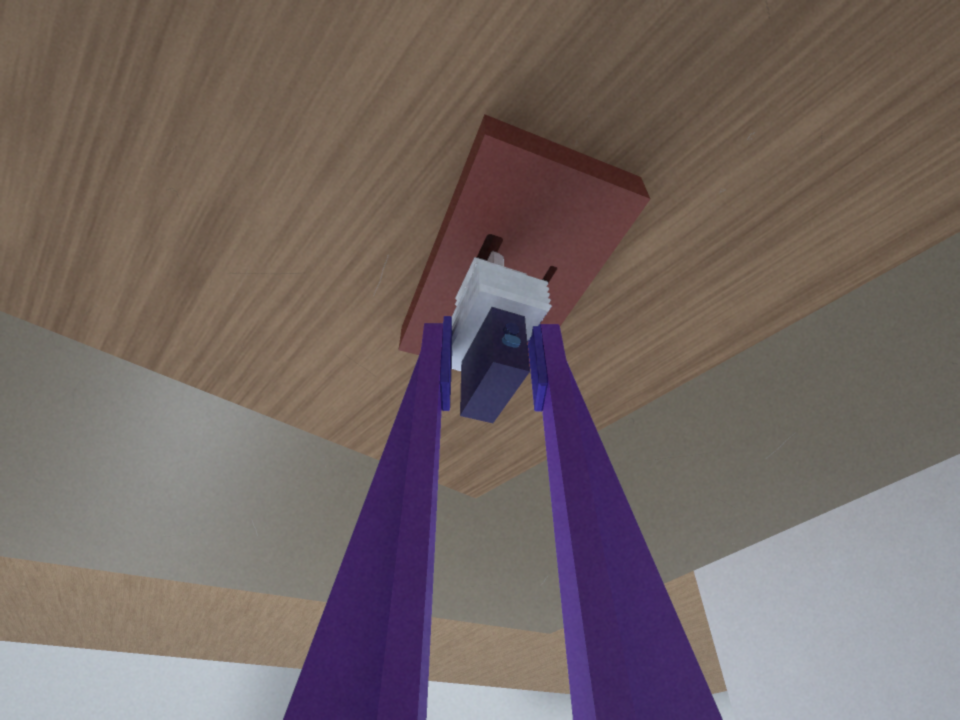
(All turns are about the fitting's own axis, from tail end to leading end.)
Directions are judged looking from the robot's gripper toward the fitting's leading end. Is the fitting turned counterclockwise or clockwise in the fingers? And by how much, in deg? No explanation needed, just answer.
Clockwise, 20.4°
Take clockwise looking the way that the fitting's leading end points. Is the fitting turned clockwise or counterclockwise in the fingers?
Clockwise
